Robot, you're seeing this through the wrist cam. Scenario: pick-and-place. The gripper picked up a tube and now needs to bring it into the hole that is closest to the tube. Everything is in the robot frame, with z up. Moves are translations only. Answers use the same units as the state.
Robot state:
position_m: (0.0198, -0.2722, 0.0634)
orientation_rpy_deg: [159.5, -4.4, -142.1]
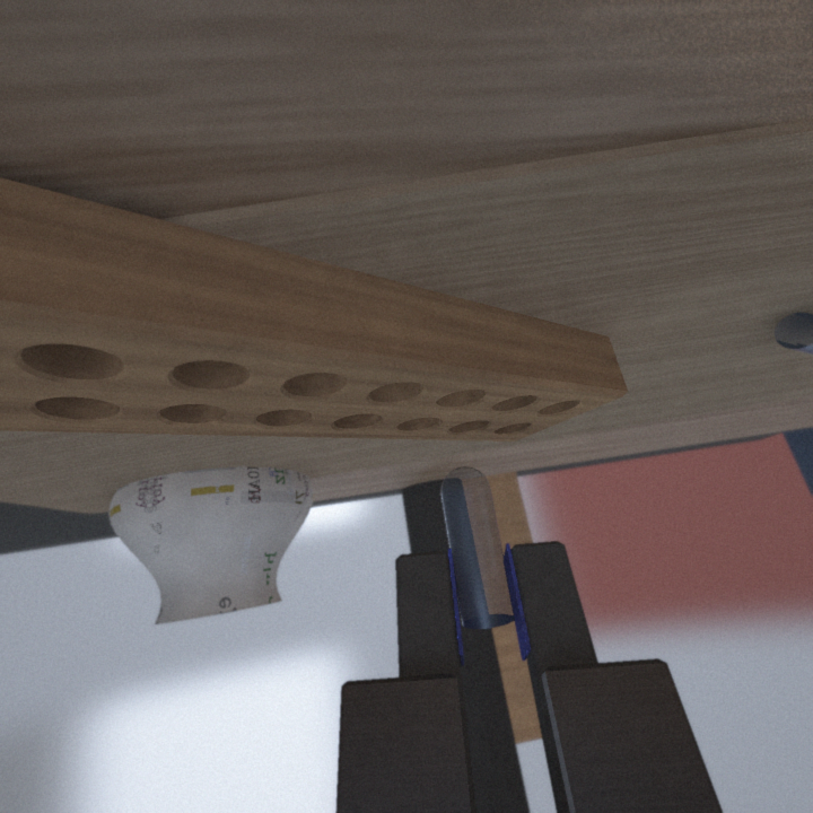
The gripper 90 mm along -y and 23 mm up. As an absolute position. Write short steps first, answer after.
Now at (0.0198, -0.2722, 0.0634)
Move by (0.0000, -0.0900, 0.0230)
x: 0.0198 + 0.0000 = 0.0198
y: -0.2722 - 0.0900 = -0.3622
z: 0.0634 + 0.0230 = 0.0864
Answer: (0.0198, -0.3622, 0.0864)
